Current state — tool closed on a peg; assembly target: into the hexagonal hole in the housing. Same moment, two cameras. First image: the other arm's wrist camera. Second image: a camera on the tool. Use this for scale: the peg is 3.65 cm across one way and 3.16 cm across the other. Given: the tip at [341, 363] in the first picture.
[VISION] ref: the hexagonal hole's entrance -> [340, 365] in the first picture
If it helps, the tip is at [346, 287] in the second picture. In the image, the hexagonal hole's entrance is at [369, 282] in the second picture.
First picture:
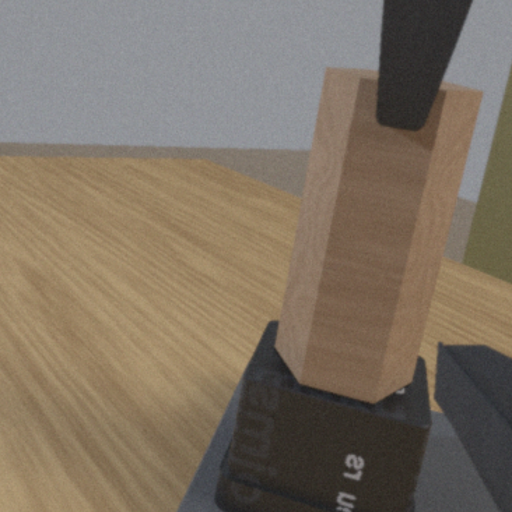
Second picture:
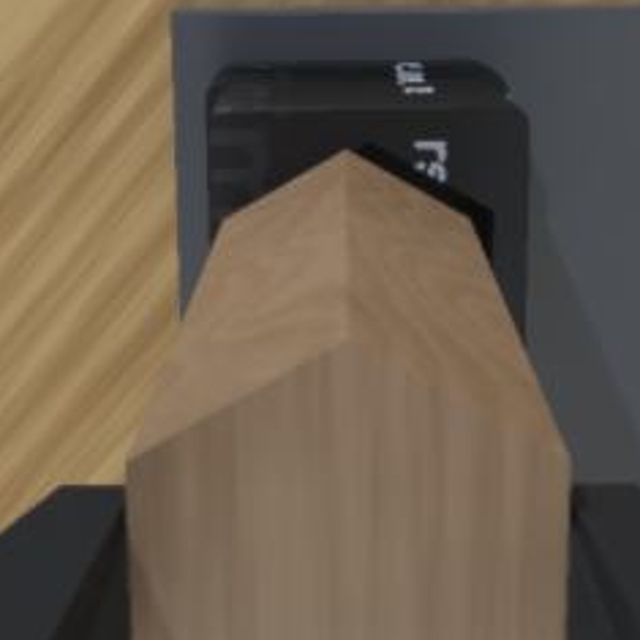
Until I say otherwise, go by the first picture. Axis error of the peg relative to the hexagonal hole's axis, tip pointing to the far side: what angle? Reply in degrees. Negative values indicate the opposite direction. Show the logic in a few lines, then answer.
Tip at [341, 363]
50 mm back along its center line: [379, 186]
If it were straight, that would be at [379, 184]
The difference has a component of 1.5 px to the near side
At about 0.71 px/mm, that's 1.5 / 0.71 = 2.1 mm
Its back end leans asin(2.1 / 50) = 2° that way, so its tip points to the far side
Answer: 2
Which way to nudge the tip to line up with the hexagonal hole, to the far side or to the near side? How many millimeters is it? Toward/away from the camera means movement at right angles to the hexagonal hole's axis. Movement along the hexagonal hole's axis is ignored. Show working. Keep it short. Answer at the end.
The first picture: tip at [341, 363], hexagonal hole at [340, 365]
The second picture: tip at [346, 287], hexagonal hole at [369, 282]
Let g be the gap along the axis, d the offset away from the first picture's camera, and s the offset to the right in the first picture
s ≈ 0.2 mm
In the first picture it looks 0.6 mm out along the axis: 0.91 g + 0.42 d = 0.6
In the second picture it looks -3.1 mm across the axis (right is positive): 0.97 d - 0.23 s = -3.1
Solving: g = 2.1 mm, d = -3.1 mm
Answer: 3.1 mm to the far side
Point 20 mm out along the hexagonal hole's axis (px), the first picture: [354, 298]
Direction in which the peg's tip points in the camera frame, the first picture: [-0.13, 0.95, 0.27]
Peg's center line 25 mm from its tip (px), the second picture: [347, 349]
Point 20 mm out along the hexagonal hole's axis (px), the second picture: [380, 328]
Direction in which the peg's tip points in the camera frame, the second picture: [0.00, -0.20, 0.98]
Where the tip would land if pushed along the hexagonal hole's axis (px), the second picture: [346, 283]
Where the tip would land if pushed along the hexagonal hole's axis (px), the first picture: [340, 370]
